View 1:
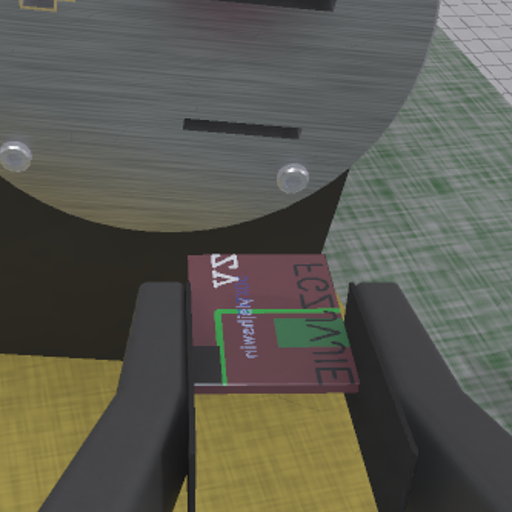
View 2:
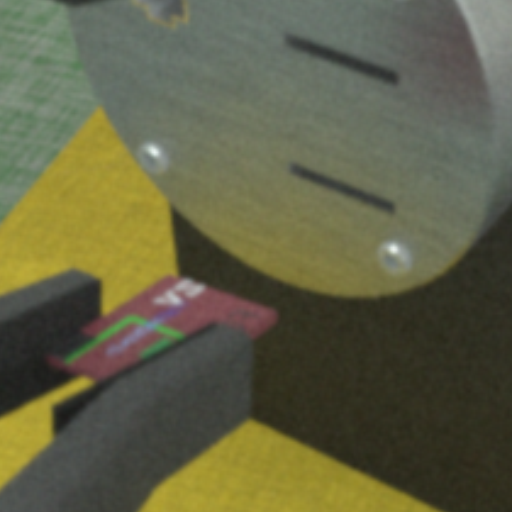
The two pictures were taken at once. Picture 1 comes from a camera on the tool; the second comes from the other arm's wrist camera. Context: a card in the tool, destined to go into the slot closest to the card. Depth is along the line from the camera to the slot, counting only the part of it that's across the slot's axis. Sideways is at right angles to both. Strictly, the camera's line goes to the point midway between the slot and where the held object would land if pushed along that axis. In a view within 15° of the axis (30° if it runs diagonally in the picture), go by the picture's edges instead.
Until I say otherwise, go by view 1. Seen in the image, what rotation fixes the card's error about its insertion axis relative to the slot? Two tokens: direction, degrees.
clockwise 6

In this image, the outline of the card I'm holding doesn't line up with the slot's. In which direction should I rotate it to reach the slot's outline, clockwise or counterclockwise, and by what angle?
Clockwise, 6°.

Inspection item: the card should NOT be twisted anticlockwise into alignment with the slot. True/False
True

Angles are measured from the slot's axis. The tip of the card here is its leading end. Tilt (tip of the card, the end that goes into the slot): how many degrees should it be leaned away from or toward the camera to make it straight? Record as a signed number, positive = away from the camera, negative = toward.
-9°

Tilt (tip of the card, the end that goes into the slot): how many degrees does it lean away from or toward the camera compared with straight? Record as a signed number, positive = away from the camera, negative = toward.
9°

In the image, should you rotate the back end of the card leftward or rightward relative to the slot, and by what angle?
Leftward, 2°

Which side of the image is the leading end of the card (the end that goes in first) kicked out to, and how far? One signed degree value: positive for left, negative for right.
2°
